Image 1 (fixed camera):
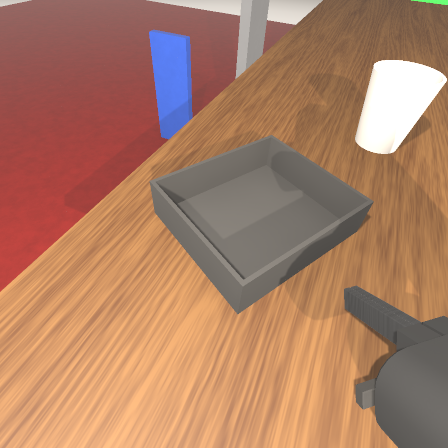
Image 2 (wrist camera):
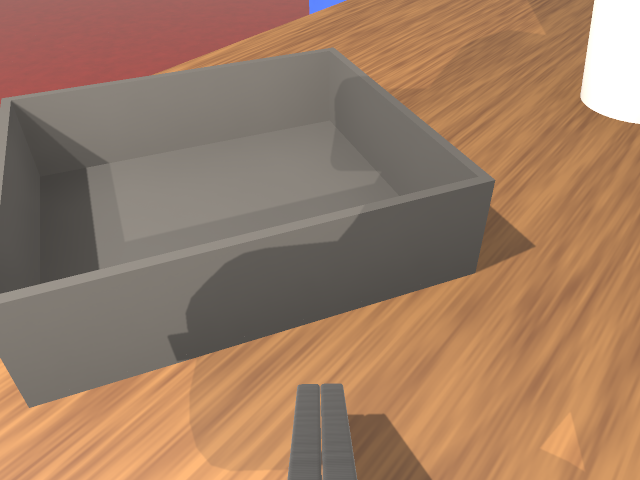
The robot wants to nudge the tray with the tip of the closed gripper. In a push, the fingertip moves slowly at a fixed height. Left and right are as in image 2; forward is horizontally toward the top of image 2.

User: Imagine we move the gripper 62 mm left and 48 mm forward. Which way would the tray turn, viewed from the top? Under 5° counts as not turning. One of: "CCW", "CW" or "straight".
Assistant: CW
